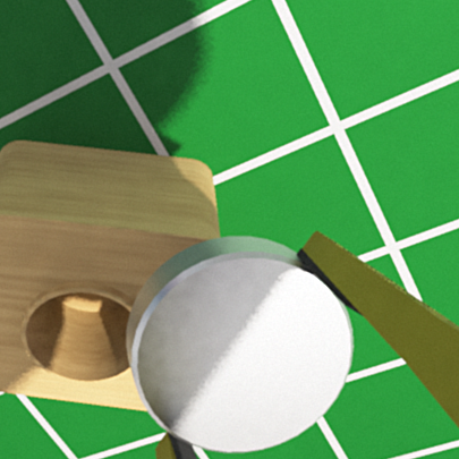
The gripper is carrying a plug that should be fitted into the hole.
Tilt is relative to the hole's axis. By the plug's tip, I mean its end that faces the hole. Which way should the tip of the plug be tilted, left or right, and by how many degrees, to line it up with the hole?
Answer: Right, 8 degrees

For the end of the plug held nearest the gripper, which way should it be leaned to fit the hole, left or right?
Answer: left

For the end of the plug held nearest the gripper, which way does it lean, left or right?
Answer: right

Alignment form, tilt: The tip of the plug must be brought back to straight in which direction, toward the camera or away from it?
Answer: The tip must be brought back 17° toward the camera.

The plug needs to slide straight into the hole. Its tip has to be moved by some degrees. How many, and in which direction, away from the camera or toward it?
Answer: 17 degrees, toward the camera.

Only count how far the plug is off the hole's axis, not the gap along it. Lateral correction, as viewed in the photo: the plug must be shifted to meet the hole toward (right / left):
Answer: Left

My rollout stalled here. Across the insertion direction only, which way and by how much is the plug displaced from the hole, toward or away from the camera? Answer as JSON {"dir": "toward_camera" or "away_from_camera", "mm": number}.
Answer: {"dir": "toward_camera", "mm": 25.0}

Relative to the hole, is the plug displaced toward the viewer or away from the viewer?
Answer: Toward the viewer

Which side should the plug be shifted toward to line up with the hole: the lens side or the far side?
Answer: the far side
